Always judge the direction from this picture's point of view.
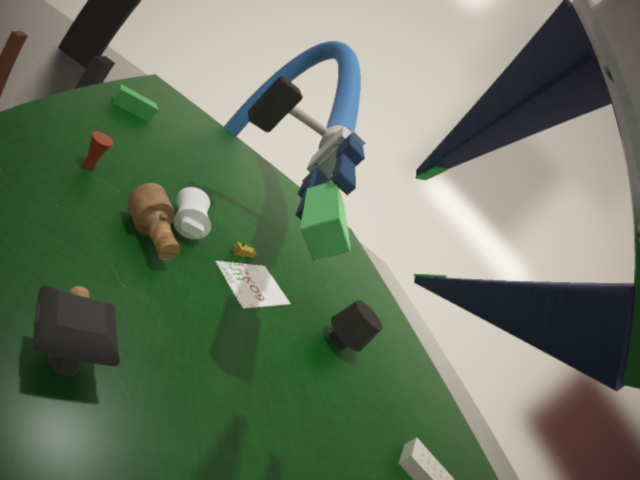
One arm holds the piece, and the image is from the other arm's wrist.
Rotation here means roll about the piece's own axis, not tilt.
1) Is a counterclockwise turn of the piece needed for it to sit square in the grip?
Yes
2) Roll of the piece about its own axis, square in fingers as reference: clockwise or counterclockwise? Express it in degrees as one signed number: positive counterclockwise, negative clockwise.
-28
